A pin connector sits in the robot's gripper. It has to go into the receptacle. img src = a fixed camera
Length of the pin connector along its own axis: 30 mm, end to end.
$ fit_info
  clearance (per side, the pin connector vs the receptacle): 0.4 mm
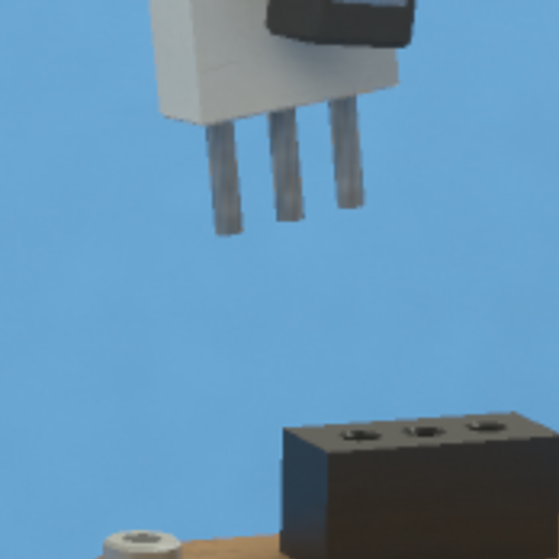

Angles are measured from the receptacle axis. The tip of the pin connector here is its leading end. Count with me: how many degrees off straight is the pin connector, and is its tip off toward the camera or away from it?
3 degrees, away from the camera.
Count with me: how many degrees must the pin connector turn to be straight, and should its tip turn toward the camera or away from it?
3 degrees, toward the camera.
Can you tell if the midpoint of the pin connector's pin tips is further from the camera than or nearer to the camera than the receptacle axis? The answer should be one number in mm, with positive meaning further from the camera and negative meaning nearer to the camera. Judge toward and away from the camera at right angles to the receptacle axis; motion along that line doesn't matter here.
-5.7
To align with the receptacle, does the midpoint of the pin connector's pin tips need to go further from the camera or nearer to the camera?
Further
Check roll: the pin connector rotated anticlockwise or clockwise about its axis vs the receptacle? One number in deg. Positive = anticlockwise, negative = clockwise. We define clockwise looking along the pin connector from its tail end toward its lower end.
8
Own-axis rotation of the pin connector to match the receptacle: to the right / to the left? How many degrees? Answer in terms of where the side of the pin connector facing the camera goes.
Left, 8°
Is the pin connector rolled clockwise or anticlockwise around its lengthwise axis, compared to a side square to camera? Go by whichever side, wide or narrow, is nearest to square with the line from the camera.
Anticlockwise
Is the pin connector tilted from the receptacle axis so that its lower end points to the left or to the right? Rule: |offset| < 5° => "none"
Right
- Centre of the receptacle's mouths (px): [423, 431]
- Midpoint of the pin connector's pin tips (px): [290, 219]
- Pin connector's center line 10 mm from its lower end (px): [278, 81]
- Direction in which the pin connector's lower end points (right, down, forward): [0.11, 0.94, 0.32]
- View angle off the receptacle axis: 78°
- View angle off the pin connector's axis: 78°
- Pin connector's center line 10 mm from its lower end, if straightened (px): [293, 79]
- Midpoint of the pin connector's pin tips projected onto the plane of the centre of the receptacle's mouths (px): [285, 445]
